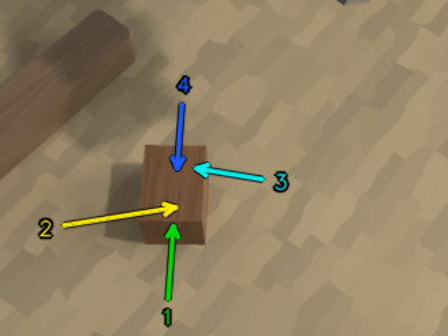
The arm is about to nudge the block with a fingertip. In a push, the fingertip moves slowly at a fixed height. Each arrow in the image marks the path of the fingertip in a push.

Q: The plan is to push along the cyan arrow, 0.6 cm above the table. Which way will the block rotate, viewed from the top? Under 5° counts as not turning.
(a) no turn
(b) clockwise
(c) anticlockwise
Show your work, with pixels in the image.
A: The push goes from (262, 179) to (196, 168).
In the image, it goes mostly left.
The center of mass is at (175, 195). Projected to the push's height, it's at (176, 201).
The push's line passes above the center of mass.
Pushing left, above the center of mass, turns it counterclockwise.
Answer: c
